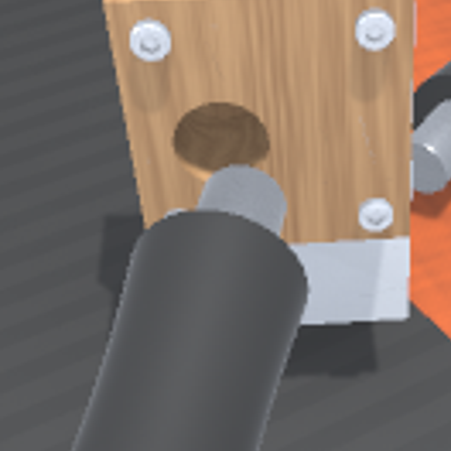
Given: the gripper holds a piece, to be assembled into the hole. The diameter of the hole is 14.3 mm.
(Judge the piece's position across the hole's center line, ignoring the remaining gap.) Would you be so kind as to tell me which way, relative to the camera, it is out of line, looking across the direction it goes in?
Away from the camera
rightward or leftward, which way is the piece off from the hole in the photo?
rightward
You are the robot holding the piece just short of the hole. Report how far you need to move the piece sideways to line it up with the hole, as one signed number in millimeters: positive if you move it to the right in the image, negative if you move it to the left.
-3 mm
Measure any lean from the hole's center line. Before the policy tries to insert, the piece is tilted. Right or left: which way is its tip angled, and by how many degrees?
Right, 11 degrees
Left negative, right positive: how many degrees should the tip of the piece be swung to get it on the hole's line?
-11°
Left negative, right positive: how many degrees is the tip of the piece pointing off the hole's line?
11°
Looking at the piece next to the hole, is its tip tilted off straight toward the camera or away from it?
Its tip is tilted off toward the camera.
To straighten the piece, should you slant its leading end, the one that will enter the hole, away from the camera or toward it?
away
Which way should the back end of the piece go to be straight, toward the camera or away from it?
Toward the camera, by 2°.
